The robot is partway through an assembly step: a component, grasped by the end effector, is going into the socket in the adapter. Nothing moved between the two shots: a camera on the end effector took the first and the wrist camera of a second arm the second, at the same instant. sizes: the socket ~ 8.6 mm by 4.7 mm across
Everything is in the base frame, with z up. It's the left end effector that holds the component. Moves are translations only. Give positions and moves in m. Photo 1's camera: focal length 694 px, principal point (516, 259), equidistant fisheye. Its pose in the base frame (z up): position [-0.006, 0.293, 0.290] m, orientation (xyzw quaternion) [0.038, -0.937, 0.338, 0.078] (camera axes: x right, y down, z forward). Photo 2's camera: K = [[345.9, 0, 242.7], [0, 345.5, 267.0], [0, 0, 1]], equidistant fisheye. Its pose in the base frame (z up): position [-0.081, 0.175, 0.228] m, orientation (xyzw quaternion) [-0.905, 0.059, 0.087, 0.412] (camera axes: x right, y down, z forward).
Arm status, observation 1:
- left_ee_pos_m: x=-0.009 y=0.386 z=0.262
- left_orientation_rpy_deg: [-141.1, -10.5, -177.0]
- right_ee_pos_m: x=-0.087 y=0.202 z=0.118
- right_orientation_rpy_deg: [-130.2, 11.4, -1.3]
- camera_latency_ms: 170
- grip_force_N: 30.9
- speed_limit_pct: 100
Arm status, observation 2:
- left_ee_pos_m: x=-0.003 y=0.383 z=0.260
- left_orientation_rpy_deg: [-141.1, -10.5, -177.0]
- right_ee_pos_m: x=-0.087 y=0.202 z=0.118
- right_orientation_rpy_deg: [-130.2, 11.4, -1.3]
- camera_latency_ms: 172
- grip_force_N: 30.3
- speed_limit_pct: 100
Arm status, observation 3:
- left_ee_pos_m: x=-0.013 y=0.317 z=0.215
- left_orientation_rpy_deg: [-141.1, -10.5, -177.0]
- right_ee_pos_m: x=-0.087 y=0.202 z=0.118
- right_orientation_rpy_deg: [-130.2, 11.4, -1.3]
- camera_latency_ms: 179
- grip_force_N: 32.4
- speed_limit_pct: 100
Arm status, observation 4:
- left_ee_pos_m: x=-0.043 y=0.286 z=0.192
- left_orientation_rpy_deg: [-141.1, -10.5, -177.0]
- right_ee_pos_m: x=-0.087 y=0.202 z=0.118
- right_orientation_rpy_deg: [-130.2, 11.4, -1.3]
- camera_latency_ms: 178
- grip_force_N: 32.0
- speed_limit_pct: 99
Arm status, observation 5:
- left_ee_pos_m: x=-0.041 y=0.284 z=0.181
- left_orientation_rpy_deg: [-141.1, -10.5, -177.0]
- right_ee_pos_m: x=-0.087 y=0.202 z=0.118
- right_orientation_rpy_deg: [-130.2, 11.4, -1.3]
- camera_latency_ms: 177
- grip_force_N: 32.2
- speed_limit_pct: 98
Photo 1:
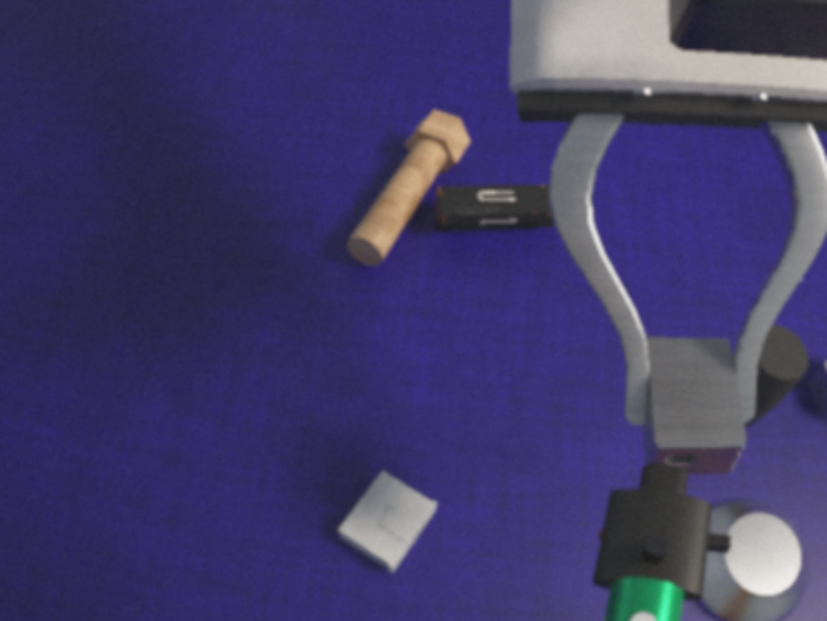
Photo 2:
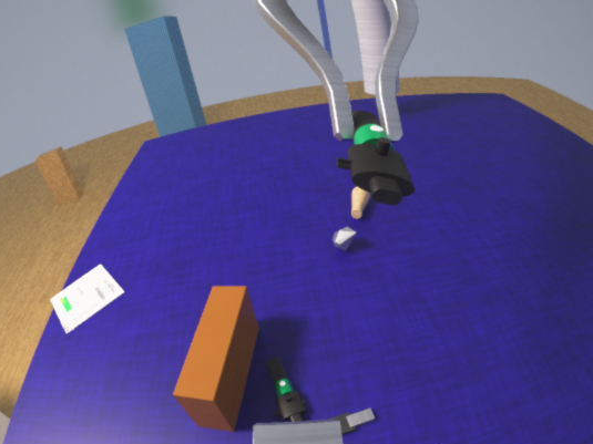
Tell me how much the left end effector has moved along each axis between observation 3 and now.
x=-0.028 y=-0.033 z=-0.034
